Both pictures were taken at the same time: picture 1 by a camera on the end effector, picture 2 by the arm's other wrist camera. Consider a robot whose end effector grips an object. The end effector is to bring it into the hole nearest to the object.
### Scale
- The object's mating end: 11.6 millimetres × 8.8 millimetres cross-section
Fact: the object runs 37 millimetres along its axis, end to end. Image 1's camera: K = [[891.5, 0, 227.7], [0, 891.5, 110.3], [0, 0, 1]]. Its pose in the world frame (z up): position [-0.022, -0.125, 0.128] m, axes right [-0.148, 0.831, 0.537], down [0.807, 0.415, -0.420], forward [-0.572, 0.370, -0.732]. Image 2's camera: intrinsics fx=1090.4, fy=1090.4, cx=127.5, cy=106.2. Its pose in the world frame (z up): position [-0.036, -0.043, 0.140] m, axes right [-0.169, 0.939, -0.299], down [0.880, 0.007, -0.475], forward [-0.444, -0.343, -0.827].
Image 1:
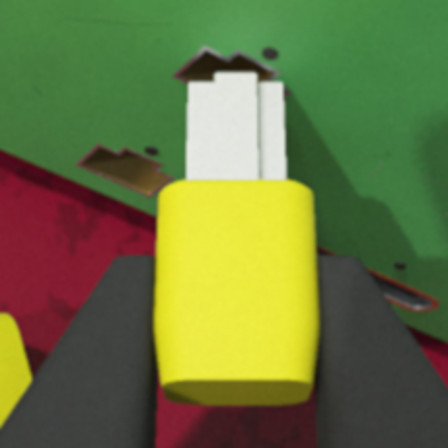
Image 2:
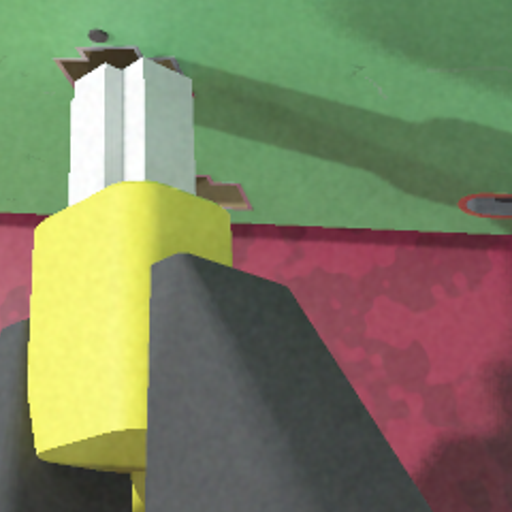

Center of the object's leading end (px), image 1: (235,95)
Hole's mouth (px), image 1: (231,83)
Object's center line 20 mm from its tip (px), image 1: (236,242)
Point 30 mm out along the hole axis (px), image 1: (191,301)
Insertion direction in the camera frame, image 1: [0.15, -0.81, 0.57]
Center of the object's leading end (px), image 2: (130,88)
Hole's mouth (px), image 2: (124,77)
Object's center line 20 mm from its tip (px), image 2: (131,268)
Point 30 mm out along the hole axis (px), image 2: (70,357)
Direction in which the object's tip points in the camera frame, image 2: [0.00, -0.87, 0.50]
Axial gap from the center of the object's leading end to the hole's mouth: 1.3 mm
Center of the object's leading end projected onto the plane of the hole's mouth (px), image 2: (132,78)
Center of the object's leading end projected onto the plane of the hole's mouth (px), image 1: (236,87)
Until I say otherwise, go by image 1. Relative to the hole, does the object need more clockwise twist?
Yes.
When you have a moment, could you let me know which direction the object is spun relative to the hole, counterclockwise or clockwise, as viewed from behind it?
Counterclockwise
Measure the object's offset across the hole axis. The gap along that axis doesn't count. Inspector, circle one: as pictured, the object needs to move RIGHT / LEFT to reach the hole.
Left
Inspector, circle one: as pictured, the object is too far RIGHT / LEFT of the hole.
Right
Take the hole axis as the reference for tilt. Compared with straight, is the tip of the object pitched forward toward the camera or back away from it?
The tip is pitched forward toward the camera.
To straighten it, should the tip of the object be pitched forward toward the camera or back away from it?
The tip should be pitched back away from the camera.
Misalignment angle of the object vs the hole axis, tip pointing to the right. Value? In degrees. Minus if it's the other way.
-9
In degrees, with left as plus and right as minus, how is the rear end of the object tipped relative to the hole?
-9°
